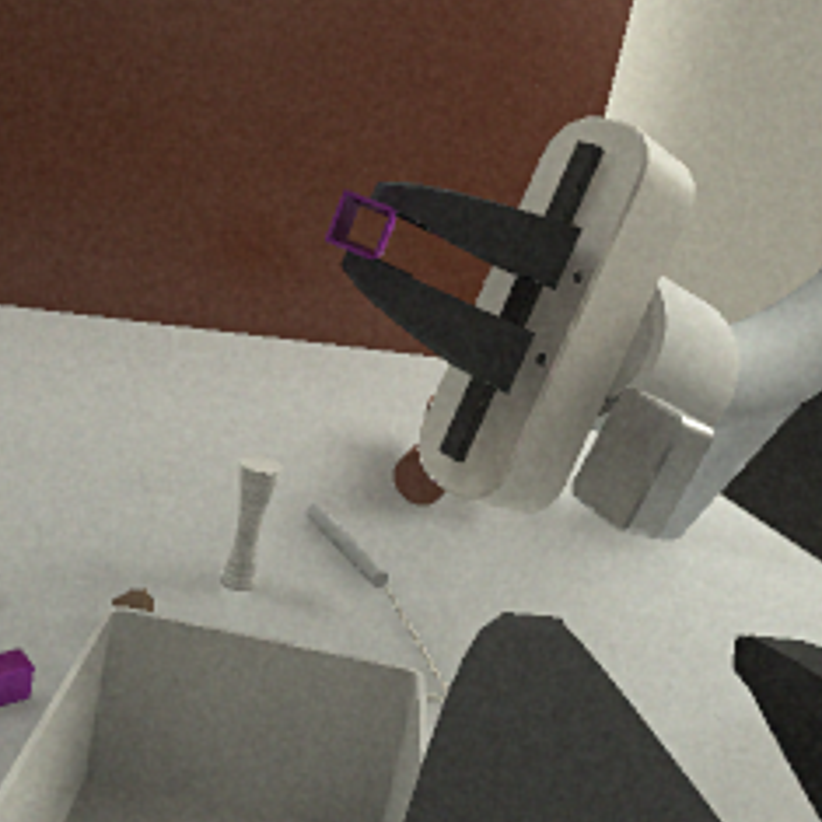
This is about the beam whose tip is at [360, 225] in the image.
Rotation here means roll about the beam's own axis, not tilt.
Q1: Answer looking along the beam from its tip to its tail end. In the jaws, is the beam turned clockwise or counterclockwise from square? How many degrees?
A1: counterclockwise, 2.5°
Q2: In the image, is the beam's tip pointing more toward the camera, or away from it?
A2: toward
